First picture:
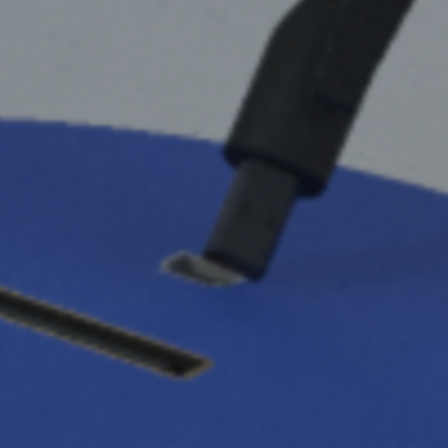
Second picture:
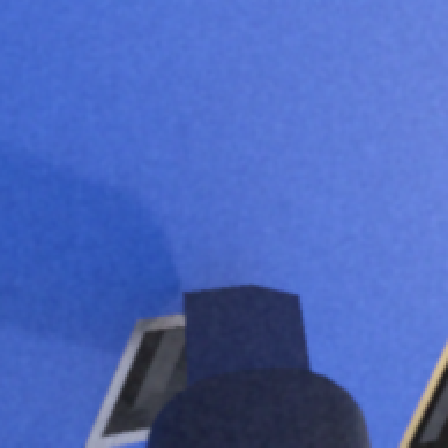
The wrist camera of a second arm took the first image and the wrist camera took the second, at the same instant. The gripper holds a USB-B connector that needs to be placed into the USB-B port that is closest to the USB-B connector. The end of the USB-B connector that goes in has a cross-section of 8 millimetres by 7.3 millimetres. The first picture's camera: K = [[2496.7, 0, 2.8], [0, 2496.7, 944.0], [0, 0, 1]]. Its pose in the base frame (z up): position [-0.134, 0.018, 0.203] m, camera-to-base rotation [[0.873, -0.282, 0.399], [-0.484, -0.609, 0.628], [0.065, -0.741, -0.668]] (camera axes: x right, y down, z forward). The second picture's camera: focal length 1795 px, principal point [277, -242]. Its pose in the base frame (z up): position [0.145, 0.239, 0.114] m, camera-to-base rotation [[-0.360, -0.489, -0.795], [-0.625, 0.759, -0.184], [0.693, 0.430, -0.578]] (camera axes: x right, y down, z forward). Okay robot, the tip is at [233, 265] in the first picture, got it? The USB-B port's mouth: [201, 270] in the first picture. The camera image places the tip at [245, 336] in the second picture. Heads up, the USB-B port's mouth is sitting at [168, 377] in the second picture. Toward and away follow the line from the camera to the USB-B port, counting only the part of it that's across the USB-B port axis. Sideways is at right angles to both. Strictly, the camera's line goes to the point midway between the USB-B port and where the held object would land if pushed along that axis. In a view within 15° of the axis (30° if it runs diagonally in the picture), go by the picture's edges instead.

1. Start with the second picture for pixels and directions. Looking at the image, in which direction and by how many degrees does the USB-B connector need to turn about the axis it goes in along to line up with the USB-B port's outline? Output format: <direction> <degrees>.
clockwise 26
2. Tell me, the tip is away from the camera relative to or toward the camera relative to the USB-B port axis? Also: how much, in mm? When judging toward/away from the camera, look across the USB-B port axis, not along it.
Toward, 1.4 mm
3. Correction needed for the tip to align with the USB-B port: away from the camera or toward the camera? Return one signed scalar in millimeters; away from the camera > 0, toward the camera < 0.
1.4
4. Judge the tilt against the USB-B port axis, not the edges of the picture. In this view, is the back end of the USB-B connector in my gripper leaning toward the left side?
Yes
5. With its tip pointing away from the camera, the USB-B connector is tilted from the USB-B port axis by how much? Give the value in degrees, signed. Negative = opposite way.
27
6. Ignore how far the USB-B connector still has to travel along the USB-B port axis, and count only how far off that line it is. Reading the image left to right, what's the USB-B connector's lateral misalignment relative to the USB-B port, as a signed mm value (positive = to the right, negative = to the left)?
+5.3 mm
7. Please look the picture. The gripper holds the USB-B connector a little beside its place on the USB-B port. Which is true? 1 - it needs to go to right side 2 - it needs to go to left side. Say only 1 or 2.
2
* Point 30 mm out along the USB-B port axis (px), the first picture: [250, 24]
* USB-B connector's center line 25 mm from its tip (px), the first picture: [313, 75]
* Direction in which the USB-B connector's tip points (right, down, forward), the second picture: [-0.08, -0.30, 0.95]
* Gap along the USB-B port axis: 2.7 mm
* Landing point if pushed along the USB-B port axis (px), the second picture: [222, 309]
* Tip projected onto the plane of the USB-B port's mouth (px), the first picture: [229, 286]
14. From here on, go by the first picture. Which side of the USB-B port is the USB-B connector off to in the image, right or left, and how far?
Right, 3.8 mm
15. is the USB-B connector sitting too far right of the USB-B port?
yes
